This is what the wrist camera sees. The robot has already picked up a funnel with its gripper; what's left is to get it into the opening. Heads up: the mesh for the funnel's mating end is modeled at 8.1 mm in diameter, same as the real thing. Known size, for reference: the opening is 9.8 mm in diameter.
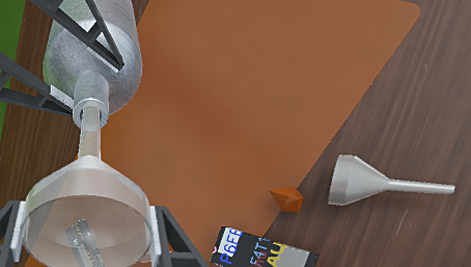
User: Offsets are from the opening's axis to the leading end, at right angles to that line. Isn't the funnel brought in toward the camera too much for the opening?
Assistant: Yes

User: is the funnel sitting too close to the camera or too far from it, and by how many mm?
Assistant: too close to the camera, 9 mm

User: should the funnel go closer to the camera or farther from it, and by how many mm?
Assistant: farther from the camera, 9 mm

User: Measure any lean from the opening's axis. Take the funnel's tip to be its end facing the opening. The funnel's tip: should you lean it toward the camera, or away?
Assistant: away

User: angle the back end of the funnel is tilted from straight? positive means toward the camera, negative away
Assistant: -4°
